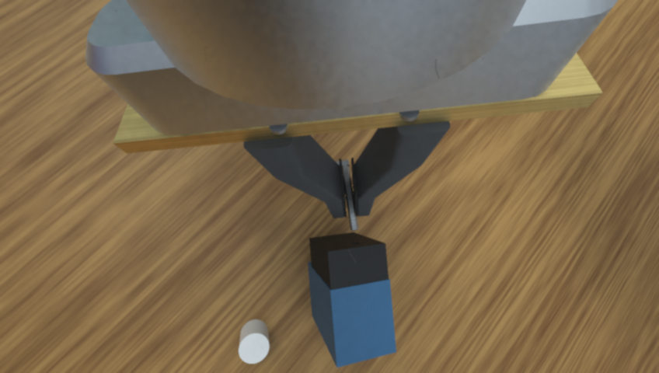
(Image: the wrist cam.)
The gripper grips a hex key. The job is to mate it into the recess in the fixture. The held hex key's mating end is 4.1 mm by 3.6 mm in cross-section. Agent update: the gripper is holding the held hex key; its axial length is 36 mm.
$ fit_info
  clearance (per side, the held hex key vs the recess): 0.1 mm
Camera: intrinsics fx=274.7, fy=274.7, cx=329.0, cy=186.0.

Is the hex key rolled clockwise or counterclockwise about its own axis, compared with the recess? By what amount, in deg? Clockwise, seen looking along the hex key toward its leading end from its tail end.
Unclear from this view: somewhere between 59 degrees clockwise and 2 degrees clockwise. A closer look or another angle would help.
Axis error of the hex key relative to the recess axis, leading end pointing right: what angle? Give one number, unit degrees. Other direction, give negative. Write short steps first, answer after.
Leading end at (354, 229)
30 mm back along its center line: (345, 171)
If it were straight, that would be at (349, 170)
The difference has a component of 3.6 px left
At about 1.98 px/mm, that's 3.6 / 1.98 = 1.8 mm
Its tail end leans asin(1.8 / 30) = 3° that way, so its leading end points right
Final answer: 3
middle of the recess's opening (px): (355, 243)
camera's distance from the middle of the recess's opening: 13.7 cm
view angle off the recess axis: 79 degrees
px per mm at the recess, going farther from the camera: 0.4
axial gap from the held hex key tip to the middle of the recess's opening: 5.8 mm
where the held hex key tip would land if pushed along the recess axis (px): (355, 241)
